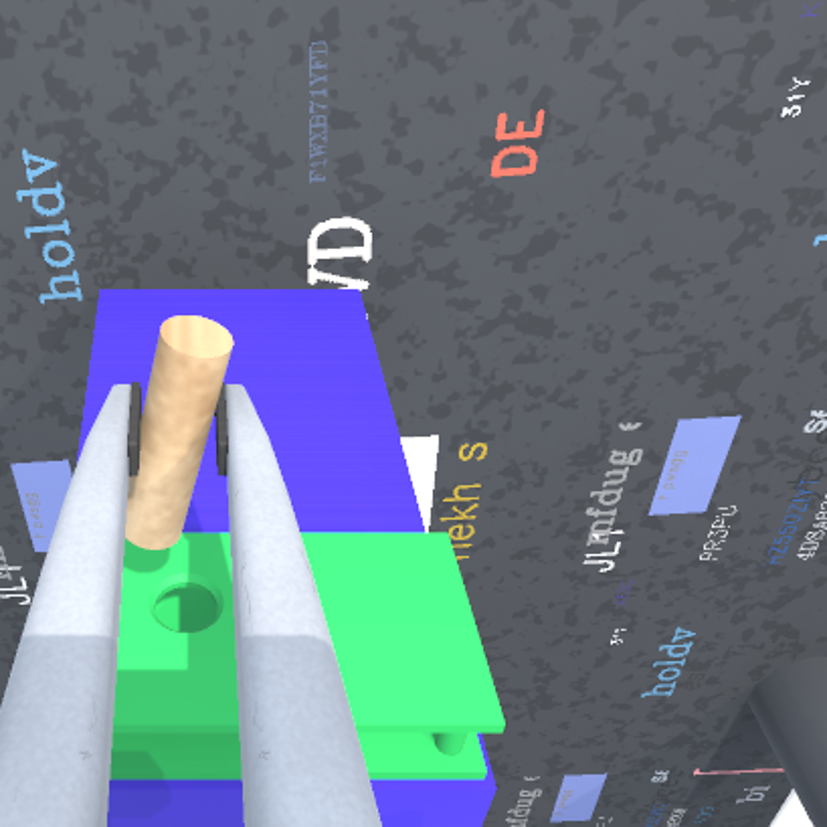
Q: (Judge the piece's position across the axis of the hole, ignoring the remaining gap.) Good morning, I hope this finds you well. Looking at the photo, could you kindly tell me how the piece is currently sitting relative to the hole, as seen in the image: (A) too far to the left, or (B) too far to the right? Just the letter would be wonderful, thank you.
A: A
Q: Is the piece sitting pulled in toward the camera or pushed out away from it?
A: Pulled in toward the camera, 1.9 mm.
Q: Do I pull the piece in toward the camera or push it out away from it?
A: Push it out away from the camera, 1.9 mm.
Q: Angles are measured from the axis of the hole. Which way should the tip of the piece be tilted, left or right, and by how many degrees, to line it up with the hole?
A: Right, 11 degrees
